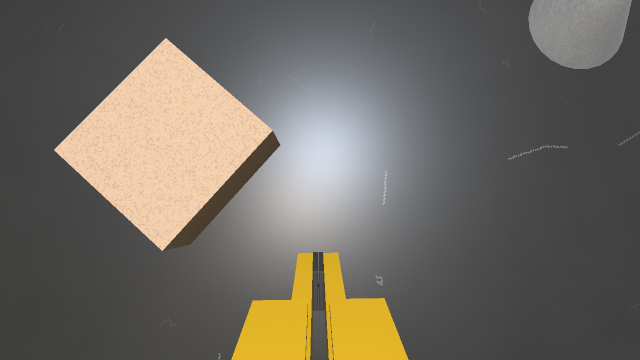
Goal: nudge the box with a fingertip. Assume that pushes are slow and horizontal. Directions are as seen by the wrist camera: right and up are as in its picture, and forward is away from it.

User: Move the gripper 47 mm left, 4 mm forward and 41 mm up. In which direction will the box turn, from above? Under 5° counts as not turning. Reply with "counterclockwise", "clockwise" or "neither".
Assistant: neither

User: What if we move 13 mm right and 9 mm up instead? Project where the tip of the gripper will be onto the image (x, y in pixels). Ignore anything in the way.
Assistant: [347, 248]

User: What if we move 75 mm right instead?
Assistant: [492, 268]

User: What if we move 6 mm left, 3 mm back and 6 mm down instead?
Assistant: [303, 283]

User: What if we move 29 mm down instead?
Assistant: [318, 336]
